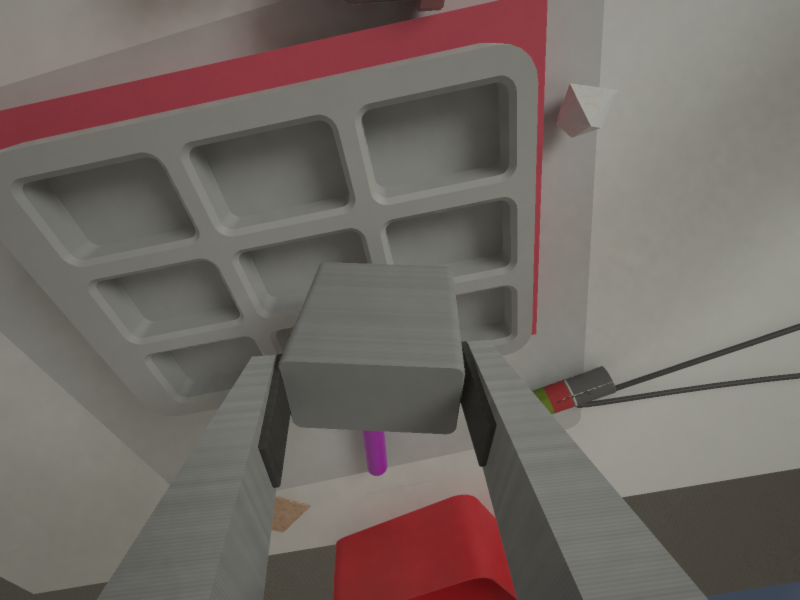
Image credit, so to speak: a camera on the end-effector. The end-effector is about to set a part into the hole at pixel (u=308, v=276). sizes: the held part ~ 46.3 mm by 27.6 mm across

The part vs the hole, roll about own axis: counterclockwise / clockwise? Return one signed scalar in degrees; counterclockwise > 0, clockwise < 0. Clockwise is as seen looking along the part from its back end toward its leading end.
-11

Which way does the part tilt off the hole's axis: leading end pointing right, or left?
right

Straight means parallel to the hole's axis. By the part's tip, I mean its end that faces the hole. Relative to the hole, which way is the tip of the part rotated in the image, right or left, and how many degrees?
Right, 7 degrees

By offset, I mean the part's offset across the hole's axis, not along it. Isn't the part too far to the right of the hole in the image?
Yes

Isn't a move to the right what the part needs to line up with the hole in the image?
No

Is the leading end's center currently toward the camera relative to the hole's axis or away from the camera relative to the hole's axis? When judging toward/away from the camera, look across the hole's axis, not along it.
toward

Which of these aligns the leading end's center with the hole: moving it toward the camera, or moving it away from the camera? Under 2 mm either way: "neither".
away

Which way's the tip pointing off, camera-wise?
Toward the camera.

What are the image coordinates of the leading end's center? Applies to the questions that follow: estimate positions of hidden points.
(385, 296)

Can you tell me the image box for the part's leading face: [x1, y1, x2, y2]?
[319, 262, 452, 327]

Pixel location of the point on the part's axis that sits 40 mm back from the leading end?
(374, 381)

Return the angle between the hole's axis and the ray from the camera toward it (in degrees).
32°

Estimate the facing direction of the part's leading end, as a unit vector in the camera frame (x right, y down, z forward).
[0.05, -0.60, 0.80]

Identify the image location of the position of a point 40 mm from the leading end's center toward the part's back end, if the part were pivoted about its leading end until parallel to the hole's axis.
(392, 377)
